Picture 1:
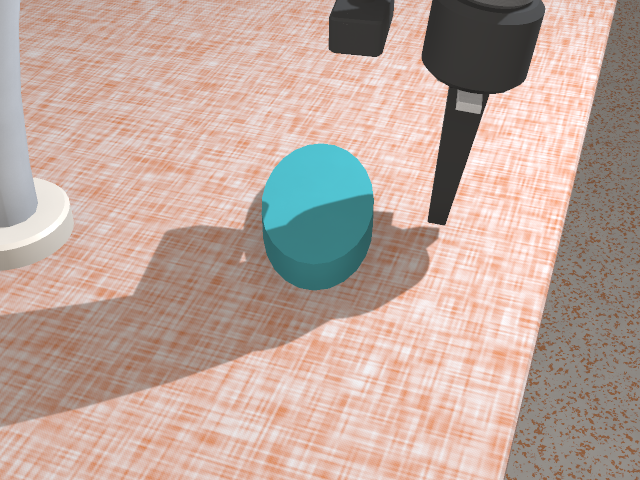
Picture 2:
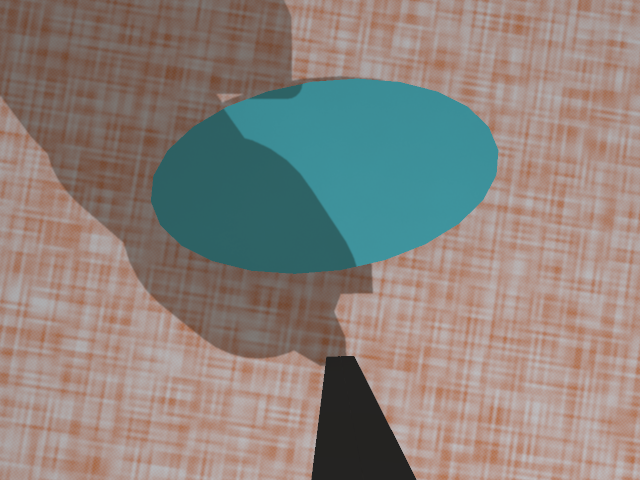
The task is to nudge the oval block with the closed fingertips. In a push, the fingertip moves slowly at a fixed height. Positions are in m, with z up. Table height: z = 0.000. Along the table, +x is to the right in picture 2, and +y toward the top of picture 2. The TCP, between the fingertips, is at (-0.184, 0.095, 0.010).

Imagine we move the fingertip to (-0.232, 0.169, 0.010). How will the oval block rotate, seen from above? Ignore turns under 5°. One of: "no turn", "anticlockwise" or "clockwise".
clockwise
